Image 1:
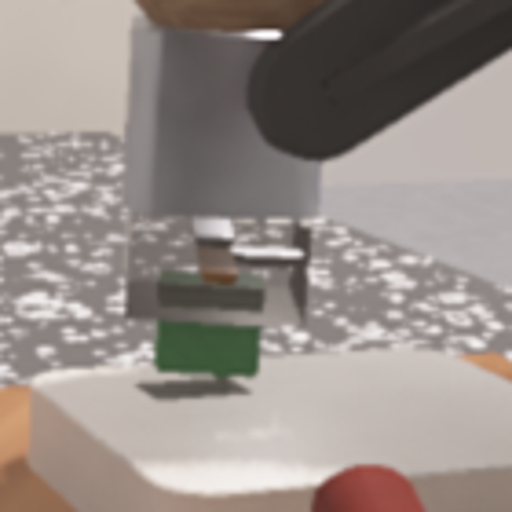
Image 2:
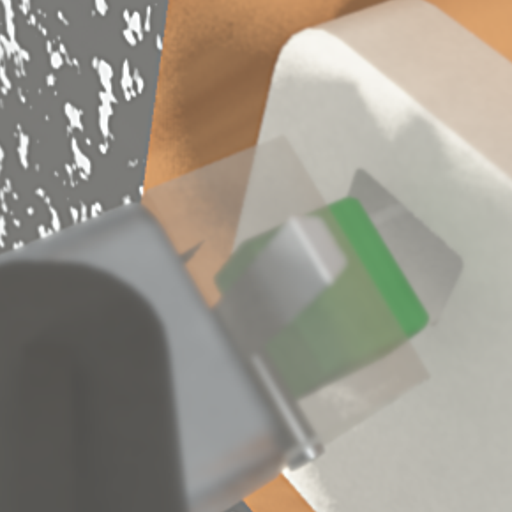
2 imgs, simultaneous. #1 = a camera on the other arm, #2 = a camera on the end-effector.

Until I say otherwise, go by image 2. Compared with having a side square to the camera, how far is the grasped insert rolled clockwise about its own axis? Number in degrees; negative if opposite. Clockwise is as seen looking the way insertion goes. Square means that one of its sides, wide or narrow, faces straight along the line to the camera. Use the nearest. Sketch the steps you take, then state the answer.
Across its leading end, its midline runs from [335, 216] to [408, 336]
Square to the camera, that would run from [342, 210] to [400, 340]
So it's rolled about 11° anticlockwise
Answer: -11

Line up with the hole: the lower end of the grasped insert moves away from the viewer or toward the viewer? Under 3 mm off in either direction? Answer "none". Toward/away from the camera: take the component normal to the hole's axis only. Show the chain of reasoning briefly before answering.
Image 2: leading end at [371, 275], hole at [395, 247]
Image 1: leading end at [205, 367], hole at [193, 388]
Let g be the gap along the axis, d the offset away from image 2's camera, and s the offset downward in image 2
s ≈ 1.4 mm
In image 2 it looks 2.7 mm out along the axis: 0.77 g + 0.63 d - 0.01 s = 2.7
In image 1 it looks 2.7 mm out along the axis: 0.96 g - 0.27 d - 0.04 s = 2.7
Solving: g = 3.0 mm, d = 0.6 mm
Answer: none

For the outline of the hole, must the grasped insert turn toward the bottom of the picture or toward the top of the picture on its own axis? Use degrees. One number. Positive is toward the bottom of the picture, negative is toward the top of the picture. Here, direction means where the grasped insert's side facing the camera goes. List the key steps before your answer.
Across its leading end, its midline runs from [335, 216] to [408, 336]
Matched to the hole, that would run from [326, 233] to [420, 321]
So it's rolled about 22° toward the bottom of the picture
Answer: -22

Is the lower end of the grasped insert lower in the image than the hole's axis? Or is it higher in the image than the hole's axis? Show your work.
Leading end at [371, 275], hole at [395, 247]
Gap along the axis ≈ 3.0 mm
Pushed straight in, it lands at [398, 263]
Its miss has a component of 16.6 px toward the bottom of the picture
Scale that way ≈ 11.44 px/mm
Offset = 16.6 / 11.44 = 1.5 mm
Answer: lower

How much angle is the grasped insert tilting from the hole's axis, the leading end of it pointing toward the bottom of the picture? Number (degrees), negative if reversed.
-1

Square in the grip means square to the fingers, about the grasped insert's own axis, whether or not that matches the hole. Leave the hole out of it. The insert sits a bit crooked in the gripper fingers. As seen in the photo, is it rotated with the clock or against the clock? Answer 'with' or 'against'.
with

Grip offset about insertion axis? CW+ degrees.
+22°
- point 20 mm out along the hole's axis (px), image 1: [201, 235]
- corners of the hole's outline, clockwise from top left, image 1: [131, 383], [228, 376], [256, 393], [156, 401]
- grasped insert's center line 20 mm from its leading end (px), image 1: [216, 213]
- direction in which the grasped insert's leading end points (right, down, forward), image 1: [-0.04, 0.96, 0.26]
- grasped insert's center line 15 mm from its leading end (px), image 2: [233, 340]
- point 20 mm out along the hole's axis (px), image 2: [209, 328]
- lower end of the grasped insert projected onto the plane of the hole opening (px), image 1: [203, 390]

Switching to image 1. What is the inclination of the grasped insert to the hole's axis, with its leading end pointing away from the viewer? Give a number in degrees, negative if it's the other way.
0
